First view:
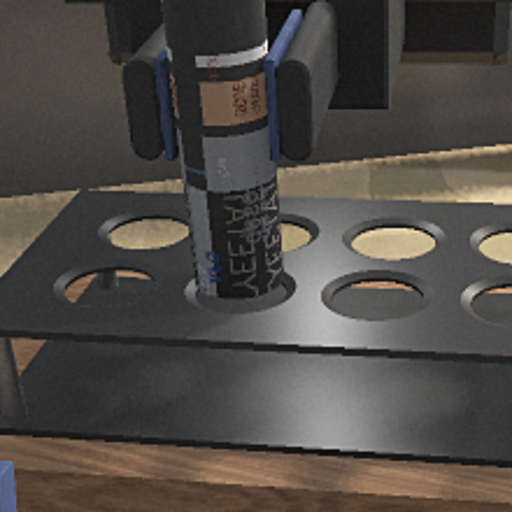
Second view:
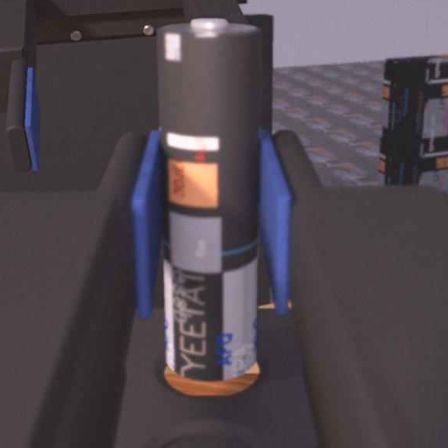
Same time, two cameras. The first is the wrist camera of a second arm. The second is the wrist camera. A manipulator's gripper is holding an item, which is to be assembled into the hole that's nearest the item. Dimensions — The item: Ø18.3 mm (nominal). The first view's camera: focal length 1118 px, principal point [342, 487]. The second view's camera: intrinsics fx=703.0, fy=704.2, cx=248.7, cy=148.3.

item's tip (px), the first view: [239, 280]
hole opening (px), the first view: [240, 288]
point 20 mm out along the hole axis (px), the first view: [232, 195]
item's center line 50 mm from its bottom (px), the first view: [215, 26]
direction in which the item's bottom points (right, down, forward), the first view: [0.03, 0.80, 0.59]
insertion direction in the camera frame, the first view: [0.03, 0.81, 0.59]
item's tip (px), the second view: [211, 356]
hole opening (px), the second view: [211, 364]
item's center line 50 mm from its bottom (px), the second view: [210, 111]
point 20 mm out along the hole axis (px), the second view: [210, 273]
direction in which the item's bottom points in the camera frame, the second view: [-0.01, 0.96, 0.27]
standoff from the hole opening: 2 mm
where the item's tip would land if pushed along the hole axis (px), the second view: [212, 364]
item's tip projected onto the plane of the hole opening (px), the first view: [240, 288]
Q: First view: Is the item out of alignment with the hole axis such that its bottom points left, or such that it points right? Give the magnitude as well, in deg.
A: 0 deg
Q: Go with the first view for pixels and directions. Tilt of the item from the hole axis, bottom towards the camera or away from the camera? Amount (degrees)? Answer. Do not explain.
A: 0 deg
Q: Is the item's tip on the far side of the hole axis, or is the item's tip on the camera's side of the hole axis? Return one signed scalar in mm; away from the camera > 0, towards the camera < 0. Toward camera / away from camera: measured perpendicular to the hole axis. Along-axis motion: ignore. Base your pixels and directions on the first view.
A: 0
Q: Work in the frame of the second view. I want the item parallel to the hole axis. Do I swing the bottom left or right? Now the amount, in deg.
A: 0 deg
